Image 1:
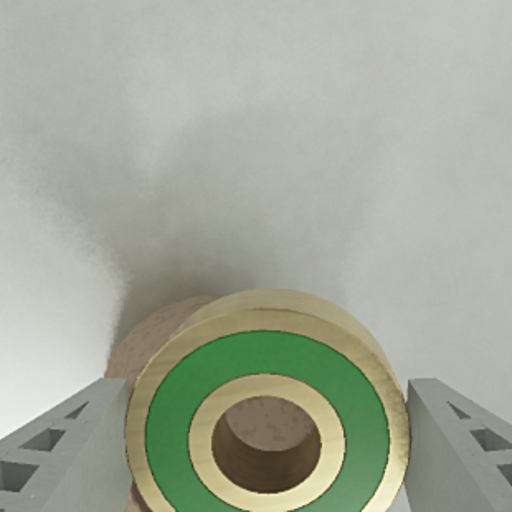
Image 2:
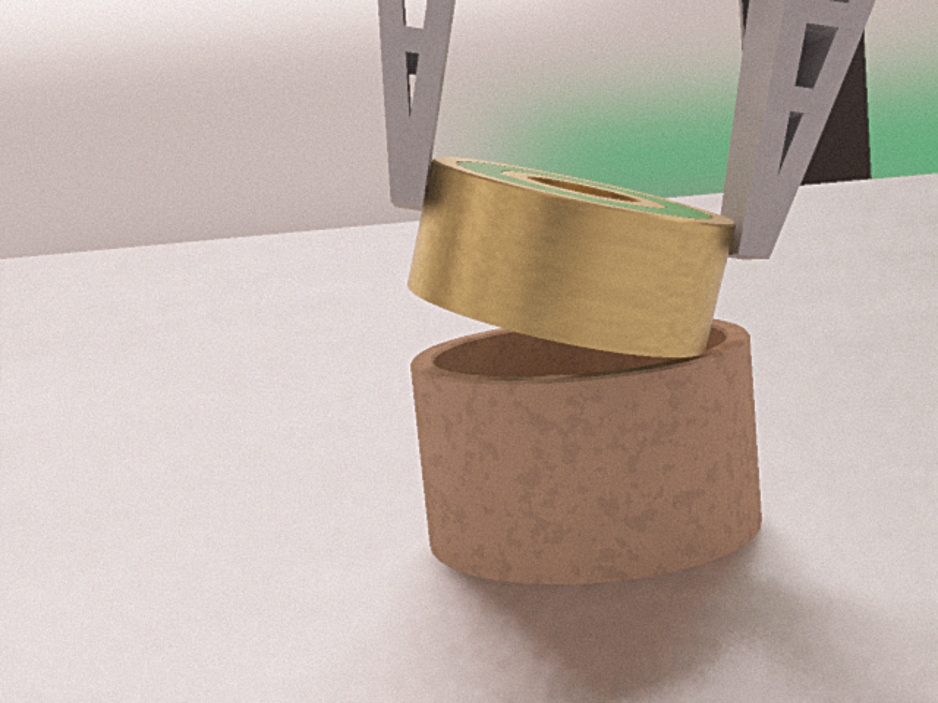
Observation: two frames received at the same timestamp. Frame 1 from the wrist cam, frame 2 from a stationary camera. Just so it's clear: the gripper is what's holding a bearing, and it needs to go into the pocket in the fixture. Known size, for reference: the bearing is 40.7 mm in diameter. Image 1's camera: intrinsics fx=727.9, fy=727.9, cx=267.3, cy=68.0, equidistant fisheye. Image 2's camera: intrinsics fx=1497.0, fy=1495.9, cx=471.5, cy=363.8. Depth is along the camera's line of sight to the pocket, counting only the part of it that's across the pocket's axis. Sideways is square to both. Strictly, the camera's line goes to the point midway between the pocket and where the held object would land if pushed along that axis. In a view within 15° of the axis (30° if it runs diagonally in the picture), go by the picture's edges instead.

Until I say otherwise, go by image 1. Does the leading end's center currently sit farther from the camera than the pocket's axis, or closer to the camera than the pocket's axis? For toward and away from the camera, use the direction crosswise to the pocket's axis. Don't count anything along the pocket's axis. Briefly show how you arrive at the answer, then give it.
Image 1: leading end at (272,408), pocket at (244,454)
Image 2: leading end at (555,314), pocket at (578,344)
Let g be the gap along the axis, d the offset away from image 1's camera, and s the offset to the right in image 1
s ≈ 8.1 mm
In image 1 it looks -4.5 mm out along the axis: 0.44 g + 0.9 d - 0.06 s = -4.5
In image 2 it looks 4.2 mm out along the axis: 0.98 g + 0.15 d - 0.1 s = 4.2
Solving: g = 6.3 mm, d = -7.5 mm
So: Closer
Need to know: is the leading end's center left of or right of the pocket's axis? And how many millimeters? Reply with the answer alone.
Right, 8.1 mm
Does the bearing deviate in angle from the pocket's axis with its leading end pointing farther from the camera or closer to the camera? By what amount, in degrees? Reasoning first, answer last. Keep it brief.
Leading end at (272,408)
10 mm back along its center line: (268,429)
If it were straight, that would be at (289,429)
The difference has a component of 9.8 px closer to the camera
At about 5.89 px/mm, that's 9.8 / 5.89 = 1.7 mm
Its back end leans asin(1.7 / 10) = 10° that way, so its leading end points farther from the camera
So: Farther, 10°
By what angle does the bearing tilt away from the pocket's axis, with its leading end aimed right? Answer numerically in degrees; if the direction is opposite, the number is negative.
+14
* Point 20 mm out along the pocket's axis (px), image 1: (274,503)
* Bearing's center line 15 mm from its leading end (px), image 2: (580,205)
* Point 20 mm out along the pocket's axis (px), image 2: (565,203)
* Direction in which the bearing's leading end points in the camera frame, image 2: [-0.20, 0.96, 0.20]
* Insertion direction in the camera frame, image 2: [0.10, 0.98, 0.18]
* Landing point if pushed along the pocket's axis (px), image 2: (559,360)
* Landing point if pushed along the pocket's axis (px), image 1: (262,396)
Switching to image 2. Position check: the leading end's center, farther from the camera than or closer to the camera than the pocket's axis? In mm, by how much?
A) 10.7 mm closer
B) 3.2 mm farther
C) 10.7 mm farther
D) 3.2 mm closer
A
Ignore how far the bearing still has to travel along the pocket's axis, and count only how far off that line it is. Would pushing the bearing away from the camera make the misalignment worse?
No
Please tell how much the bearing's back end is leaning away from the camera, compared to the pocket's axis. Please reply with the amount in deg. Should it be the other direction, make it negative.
0
